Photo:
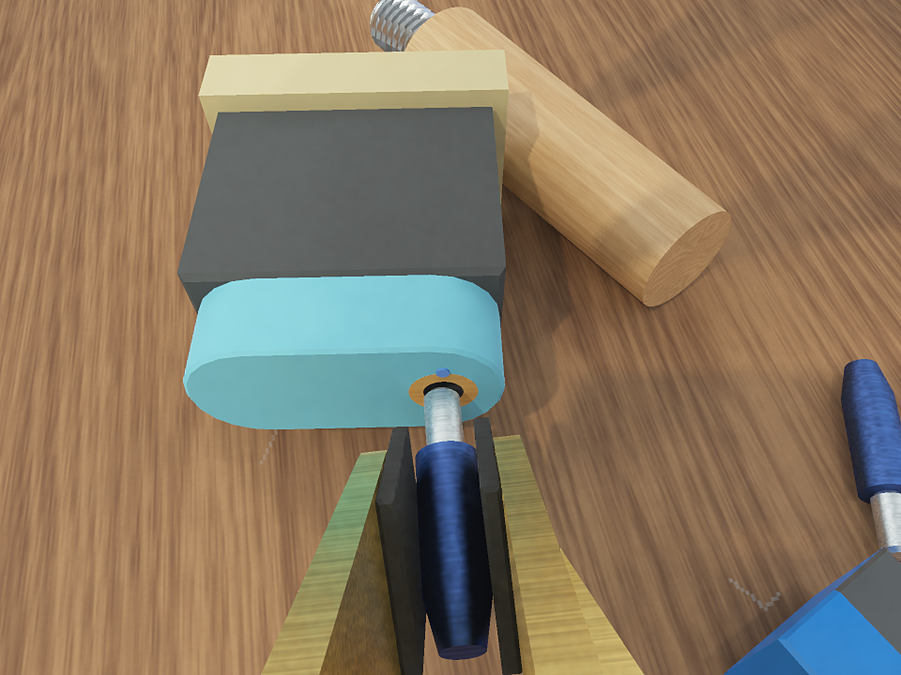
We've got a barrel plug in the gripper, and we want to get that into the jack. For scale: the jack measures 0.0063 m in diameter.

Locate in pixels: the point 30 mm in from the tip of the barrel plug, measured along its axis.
[457, 588]

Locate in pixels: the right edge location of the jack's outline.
[463, 391]

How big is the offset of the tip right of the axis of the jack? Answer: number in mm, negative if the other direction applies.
0

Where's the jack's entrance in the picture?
[443, 392]

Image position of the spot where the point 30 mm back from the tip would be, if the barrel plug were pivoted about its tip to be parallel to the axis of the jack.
[444, 594]

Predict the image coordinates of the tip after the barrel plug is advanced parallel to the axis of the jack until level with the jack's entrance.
[441, 387]

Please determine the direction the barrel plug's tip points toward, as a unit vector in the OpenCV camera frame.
[-0.08, -0.77, 0.63]

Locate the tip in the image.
[441, 394]

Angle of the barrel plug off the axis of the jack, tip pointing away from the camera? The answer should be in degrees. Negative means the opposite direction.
+4

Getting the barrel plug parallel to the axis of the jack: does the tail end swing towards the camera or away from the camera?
away

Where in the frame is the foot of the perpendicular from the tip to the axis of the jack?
[443, 398]

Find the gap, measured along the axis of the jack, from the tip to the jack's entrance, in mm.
1 mm

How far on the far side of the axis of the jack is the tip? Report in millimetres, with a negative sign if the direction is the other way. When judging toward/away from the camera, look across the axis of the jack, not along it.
-1

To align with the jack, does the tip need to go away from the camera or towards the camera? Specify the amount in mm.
away, 1 mm

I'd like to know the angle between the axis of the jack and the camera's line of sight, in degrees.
59 degrees
